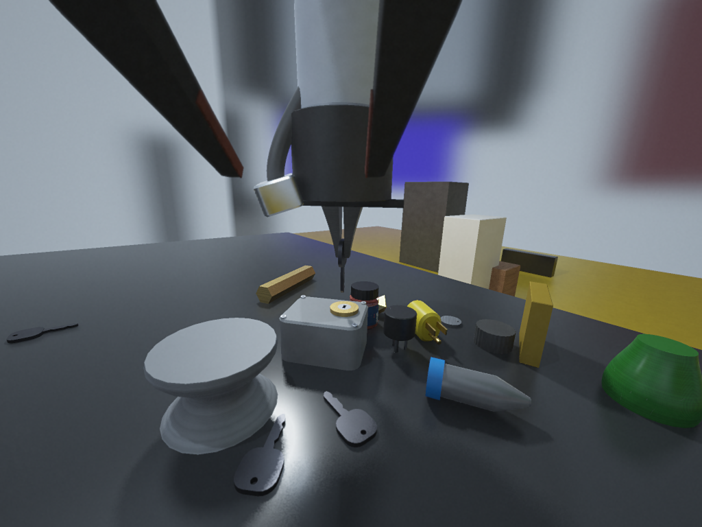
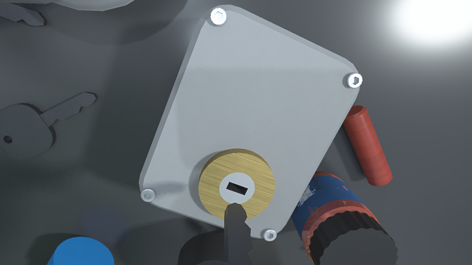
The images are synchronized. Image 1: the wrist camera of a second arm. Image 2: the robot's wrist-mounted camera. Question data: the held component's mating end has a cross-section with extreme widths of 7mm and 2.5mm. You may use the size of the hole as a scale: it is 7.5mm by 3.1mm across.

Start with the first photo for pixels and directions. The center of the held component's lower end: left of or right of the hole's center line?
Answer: left
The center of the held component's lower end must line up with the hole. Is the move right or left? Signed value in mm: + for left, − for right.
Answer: -2.1
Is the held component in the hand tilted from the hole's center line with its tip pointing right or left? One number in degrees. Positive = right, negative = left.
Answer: 0
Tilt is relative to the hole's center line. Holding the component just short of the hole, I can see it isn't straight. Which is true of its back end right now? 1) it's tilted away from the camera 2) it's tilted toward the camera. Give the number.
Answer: 2
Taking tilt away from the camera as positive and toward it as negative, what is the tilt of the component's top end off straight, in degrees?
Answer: -3°
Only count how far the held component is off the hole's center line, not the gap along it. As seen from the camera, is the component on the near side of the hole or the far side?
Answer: near
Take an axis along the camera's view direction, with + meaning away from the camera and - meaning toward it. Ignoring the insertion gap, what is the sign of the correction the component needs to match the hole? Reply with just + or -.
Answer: +
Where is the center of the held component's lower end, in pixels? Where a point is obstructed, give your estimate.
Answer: (342, 292)
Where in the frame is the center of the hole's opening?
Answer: (344, 306)
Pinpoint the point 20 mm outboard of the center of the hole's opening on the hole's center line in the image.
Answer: (344, 287)
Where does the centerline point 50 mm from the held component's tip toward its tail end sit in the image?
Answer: (343, 241)
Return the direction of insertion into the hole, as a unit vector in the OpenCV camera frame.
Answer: [-0.02, 0.97, 0.26]
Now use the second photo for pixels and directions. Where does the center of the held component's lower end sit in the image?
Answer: (236, 206)
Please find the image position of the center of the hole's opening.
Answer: (237, 188)
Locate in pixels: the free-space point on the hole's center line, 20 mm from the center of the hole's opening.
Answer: (242, 221)
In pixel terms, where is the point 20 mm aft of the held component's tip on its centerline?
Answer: (239, 251)
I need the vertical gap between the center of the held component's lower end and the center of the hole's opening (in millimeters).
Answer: 15.9 mm
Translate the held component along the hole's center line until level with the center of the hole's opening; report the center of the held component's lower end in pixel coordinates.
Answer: (232, 182)
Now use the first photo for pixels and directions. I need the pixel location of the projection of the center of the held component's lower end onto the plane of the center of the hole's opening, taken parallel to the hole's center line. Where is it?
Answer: (342, 307)
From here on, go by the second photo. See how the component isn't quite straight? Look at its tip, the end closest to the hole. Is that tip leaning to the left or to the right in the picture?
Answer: Right
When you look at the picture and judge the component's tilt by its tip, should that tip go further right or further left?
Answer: The tip should go further left.
